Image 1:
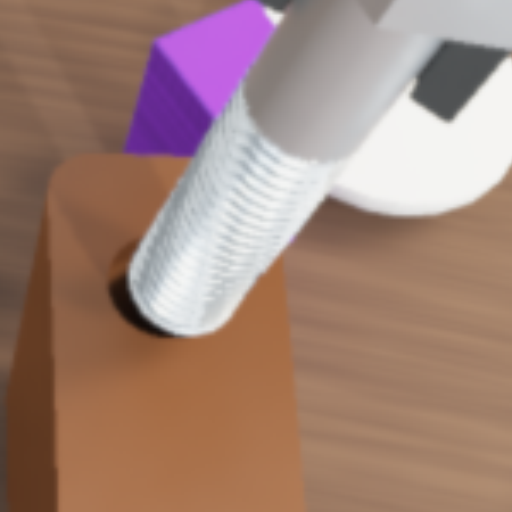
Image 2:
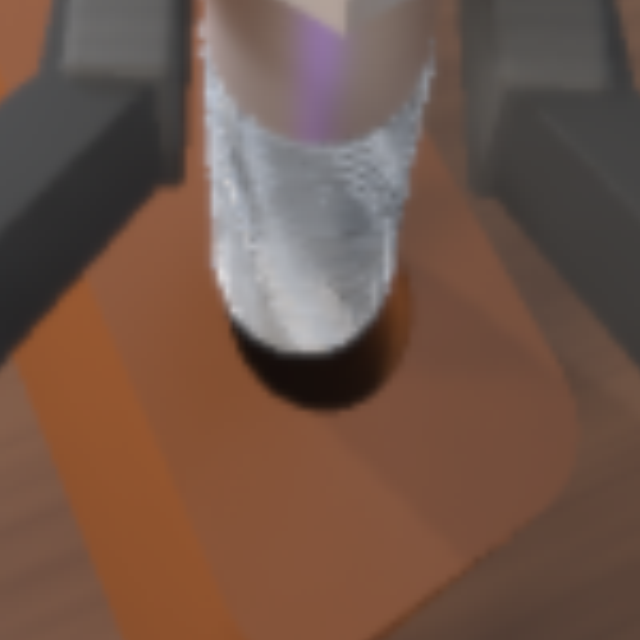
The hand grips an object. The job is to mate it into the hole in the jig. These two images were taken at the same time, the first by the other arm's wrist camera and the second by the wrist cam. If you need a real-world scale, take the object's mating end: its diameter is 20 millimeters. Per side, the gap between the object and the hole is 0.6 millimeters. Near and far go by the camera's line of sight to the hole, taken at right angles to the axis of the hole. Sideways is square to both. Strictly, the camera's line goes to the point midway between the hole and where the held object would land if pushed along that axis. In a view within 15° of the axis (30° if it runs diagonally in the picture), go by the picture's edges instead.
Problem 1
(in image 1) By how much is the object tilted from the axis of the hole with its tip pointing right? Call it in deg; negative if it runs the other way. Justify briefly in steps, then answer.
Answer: Tip at (181, 284)
50 mm back along its center line: (275, 150)
If it were straight, that would be at (239, 129)
The difference has a component of 41.1 px right
At about 6.73 px/mm, that's 41.1 / 6.73 = 6.1 mm
Its top leans asin(6.1 / 50) = 7° that way, so its tip points left
Answer: -7
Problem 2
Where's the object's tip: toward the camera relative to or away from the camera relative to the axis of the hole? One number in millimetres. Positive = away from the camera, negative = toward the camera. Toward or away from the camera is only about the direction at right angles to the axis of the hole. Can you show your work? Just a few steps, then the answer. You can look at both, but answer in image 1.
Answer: Image 1: tip at (181, 284), hole at (165, 285)
Image 2: tip at (303, 253), hole at (319, 299)
Let g be the gap along the axis, d the offset away from image 1's camera, and s the offset to the right in image 1
s ≈ 2.6 mm
In image 1 it looks 1.1 mm out along the axis: 0.5 g + 0.87 d - 0.01 s = 1.1
In image 2 it looks 2.7 mm out along the axis: 0.29 g - 0.73 d - 0.62 s = 2.7
Solving: g = 7.4 mm, d = -3.0 mm
Answer: -3.0
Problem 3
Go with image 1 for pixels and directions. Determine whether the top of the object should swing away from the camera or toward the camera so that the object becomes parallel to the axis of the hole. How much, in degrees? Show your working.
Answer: If it were straight, the object would be seen about 30° from end-on
It's seen about 30° from end-on
Its top leans 30 - 30 = 0°
Answer: 0 degrees
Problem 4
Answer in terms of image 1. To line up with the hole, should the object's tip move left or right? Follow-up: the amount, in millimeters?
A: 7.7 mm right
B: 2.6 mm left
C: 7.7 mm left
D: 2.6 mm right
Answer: B
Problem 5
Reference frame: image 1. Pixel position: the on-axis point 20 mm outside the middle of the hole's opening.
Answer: (185, 230)
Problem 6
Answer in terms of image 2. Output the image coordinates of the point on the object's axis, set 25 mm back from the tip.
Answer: (308, 176)
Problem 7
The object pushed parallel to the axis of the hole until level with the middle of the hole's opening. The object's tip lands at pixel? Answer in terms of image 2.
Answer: (293, 273)
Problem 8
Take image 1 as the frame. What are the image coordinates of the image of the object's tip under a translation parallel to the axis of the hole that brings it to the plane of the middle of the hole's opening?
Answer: (174, 304)
